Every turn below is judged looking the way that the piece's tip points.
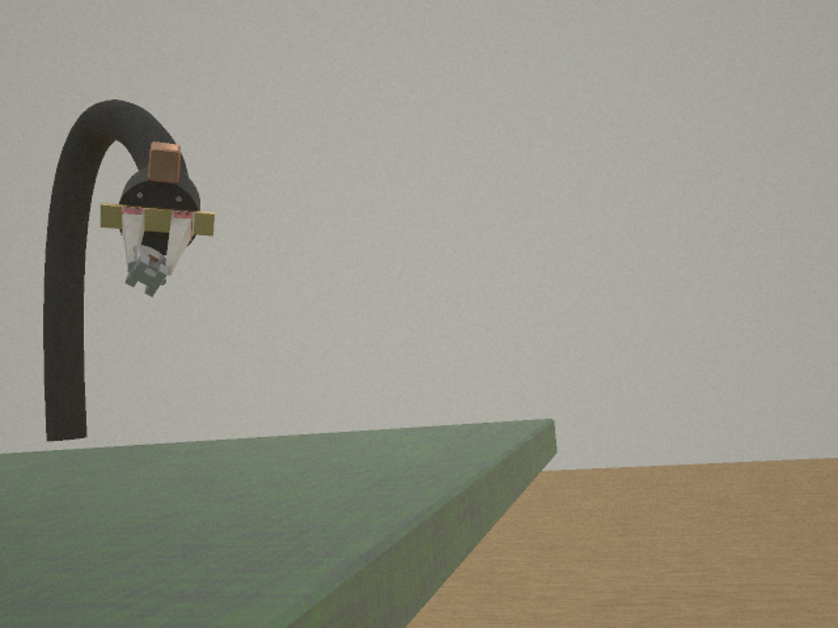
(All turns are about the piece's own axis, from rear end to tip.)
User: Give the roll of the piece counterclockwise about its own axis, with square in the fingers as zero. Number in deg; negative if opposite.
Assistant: 28.0
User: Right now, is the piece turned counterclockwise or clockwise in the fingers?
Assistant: Counterclockwise
